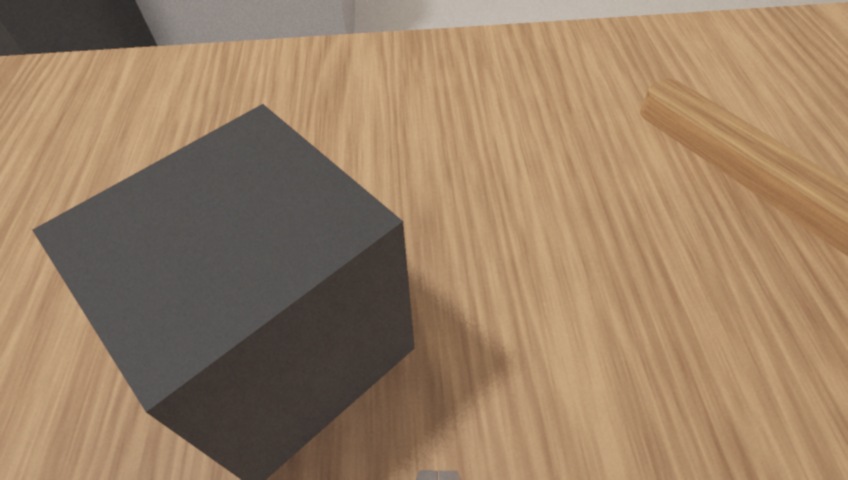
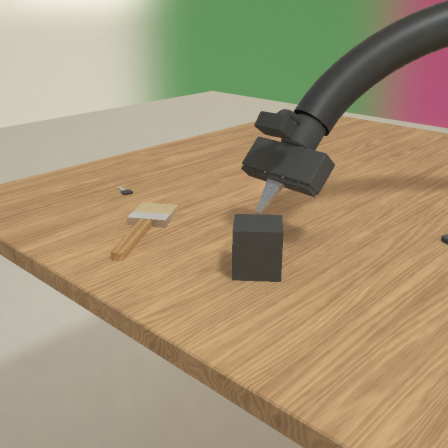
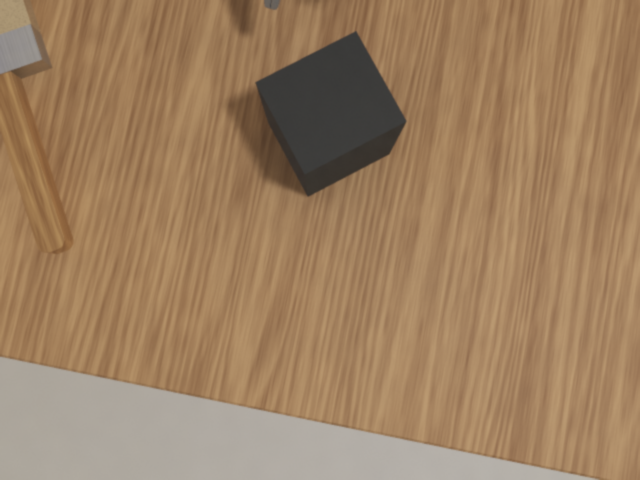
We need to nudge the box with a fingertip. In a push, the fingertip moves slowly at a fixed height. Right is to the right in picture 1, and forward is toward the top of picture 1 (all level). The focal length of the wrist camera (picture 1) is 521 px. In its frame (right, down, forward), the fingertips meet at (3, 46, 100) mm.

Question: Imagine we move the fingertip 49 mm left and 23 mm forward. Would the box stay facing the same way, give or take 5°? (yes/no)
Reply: no
